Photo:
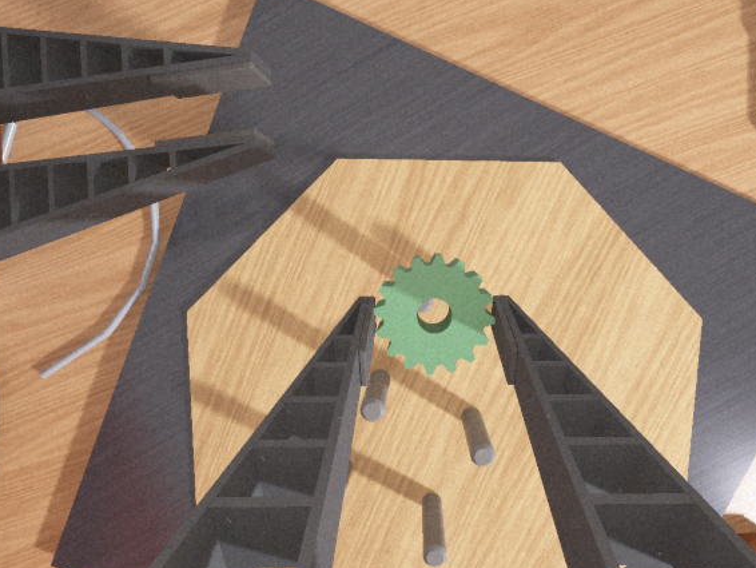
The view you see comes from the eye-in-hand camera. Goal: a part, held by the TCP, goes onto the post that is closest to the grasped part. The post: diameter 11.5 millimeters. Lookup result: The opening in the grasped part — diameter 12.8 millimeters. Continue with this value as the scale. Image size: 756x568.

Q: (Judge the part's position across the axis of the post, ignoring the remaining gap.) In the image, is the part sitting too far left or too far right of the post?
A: Right

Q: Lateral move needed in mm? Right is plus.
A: -4.6 mm
